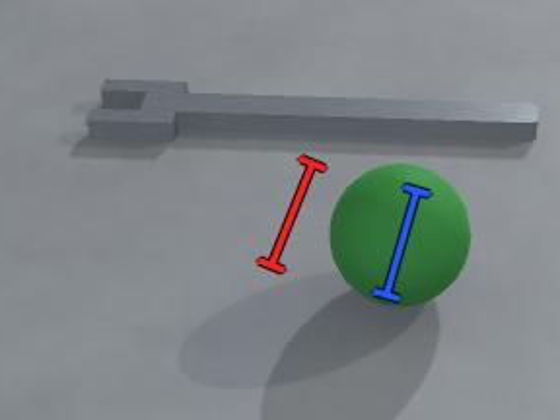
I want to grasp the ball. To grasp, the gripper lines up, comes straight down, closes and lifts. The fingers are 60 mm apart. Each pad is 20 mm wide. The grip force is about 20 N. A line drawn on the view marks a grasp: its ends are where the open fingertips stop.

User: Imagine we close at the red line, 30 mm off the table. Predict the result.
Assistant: The fingers miss it, and close on air.
